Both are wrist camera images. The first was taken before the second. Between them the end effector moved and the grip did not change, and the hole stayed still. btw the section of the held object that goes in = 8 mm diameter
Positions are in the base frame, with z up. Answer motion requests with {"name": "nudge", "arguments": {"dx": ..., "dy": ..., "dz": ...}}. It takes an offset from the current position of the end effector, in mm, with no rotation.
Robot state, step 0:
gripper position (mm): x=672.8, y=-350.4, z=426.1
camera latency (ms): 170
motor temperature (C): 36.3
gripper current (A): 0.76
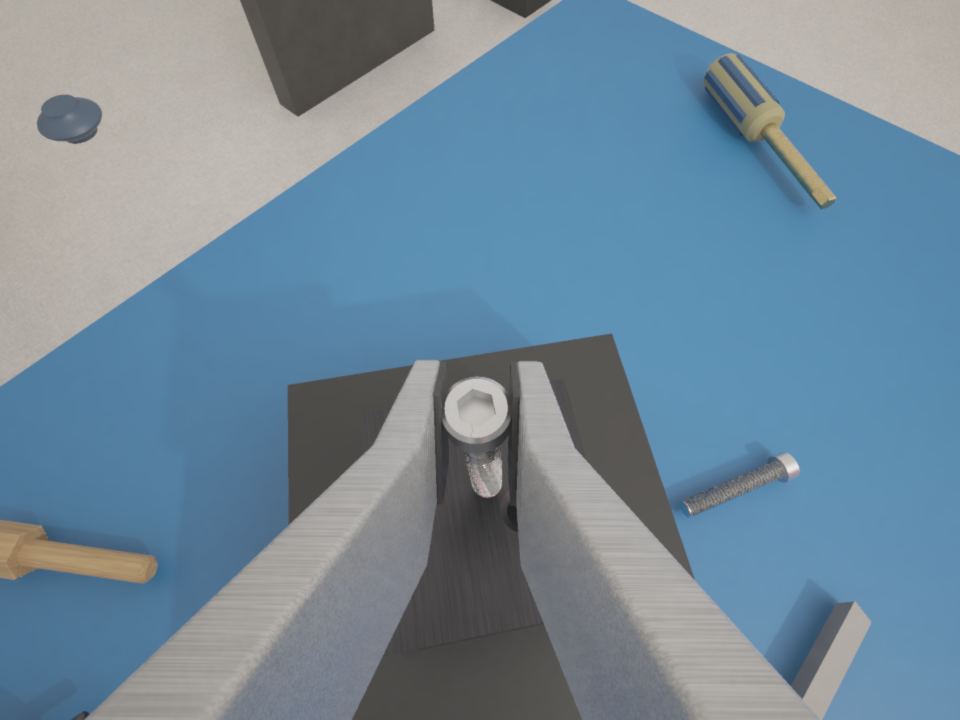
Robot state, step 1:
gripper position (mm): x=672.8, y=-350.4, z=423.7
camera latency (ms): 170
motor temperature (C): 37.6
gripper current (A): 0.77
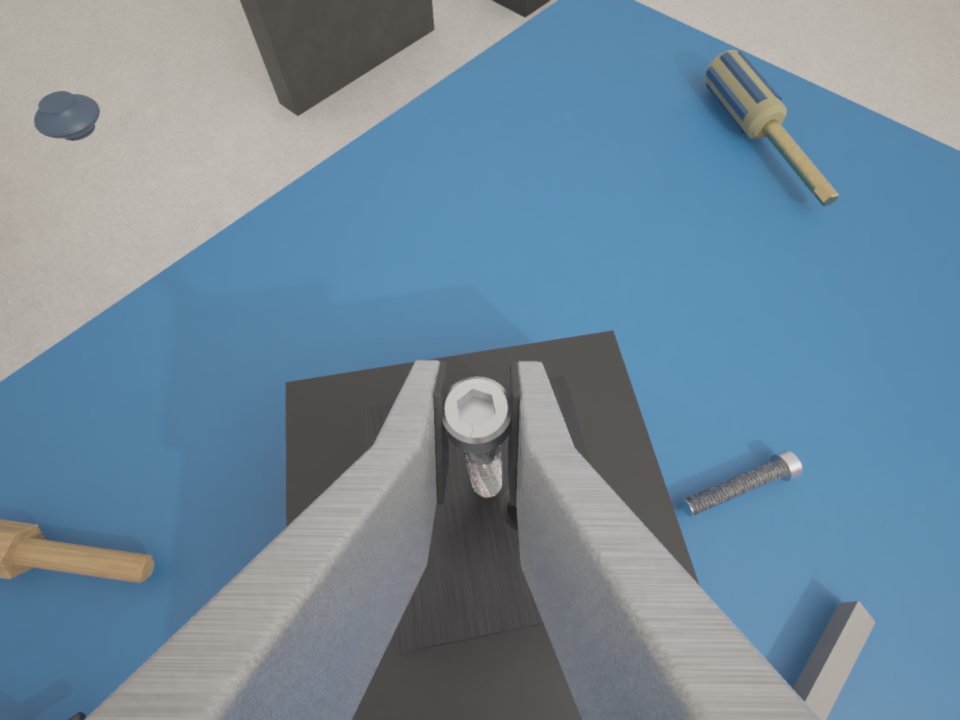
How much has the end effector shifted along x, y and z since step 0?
x=0.0, y=0.0, z=-2.4
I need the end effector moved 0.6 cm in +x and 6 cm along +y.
{"name": "nudge", "arguments": {"dx": 6.0, "dy": 60.0, "dz": 0.0}}
